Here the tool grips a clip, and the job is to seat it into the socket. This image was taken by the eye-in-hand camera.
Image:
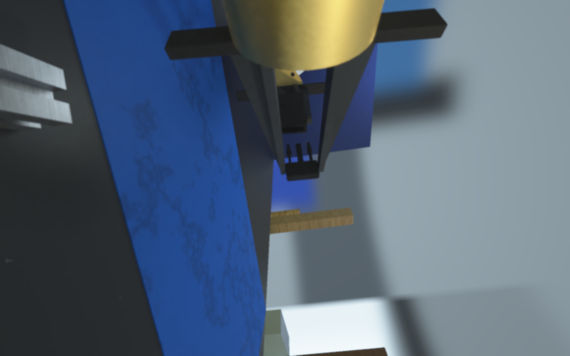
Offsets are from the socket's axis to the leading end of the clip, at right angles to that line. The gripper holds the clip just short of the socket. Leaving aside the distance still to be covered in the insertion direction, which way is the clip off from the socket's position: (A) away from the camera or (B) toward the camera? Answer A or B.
A
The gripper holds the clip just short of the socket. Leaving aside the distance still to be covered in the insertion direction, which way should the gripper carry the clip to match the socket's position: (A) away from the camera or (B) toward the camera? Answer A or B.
B
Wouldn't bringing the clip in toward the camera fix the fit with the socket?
Yes
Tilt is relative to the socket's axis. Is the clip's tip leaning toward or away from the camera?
It's leaning away from the camera.
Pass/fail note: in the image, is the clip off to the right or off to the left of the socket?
Off to the right
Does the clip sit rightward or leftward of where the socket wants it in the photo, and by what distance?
Rightward, 6.7 mm
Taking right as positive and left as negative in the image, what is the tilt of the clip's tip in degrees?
-2°
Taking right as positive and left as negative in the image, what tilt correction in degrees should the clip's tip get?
2°
